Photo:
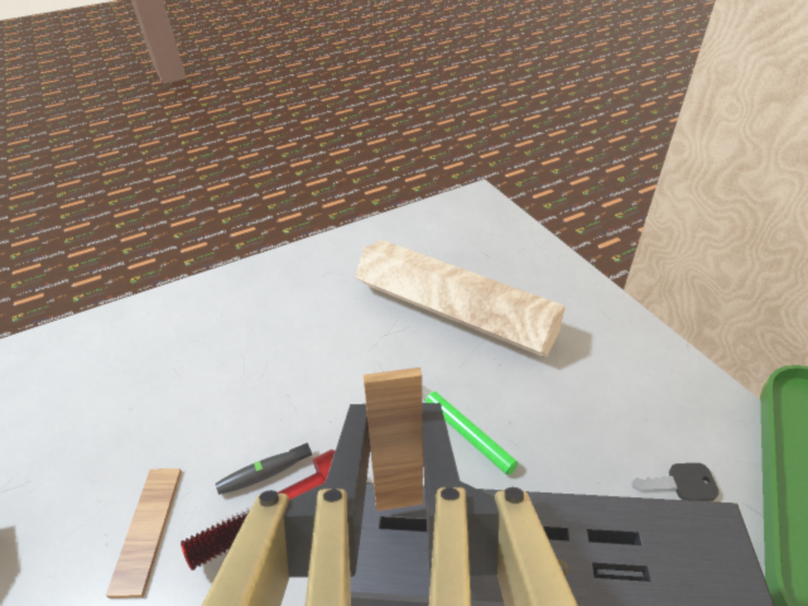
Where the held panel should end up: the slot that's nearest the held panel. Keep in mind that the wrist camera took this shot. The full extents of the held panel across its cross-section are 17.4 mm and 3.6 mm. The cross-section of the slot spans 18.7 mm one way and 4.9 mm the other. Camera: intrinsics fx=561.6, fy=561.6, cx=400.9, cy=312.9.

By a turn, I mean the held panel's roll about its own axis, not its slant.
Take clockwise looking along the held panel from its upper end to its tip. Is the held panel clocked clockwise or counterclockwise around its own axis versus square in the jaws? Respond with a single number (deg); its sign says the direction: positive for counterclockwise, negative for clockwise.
+9
